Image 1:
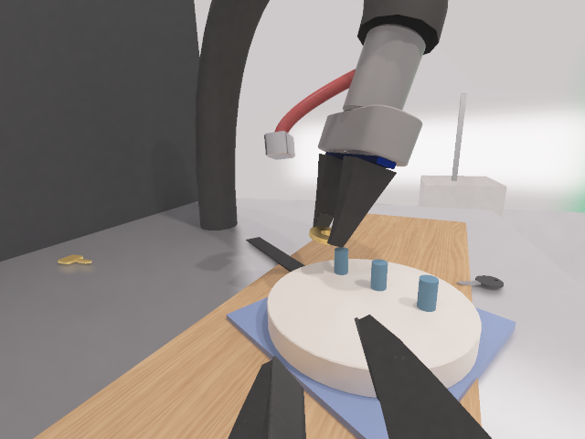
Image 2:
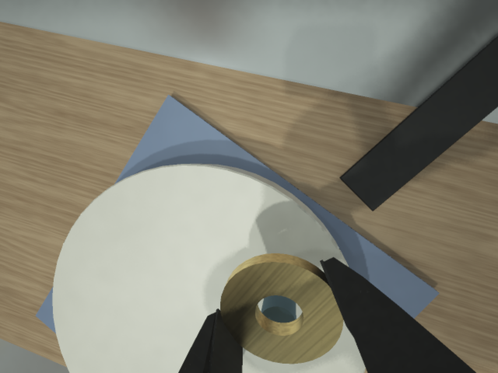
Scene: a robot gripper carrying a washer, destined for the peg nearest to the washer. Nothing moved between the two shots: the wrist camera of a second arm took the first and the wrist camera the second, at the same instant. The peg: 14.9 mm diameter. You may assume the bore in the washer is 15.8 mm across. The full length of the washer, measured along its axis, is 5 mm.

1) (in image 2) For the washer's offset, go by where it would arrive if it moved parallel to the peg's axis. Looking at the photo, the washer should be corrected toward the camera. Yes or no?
No
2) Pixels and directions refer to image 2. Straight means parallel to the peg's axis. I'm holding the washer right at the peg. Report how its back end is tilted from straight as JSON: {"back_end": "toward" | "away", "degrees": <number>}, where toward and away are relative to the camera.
{"back_end": "away", "degrees": 10.3}
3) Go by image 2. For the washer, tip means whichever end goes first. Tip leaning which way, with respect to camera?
Toward the camera.
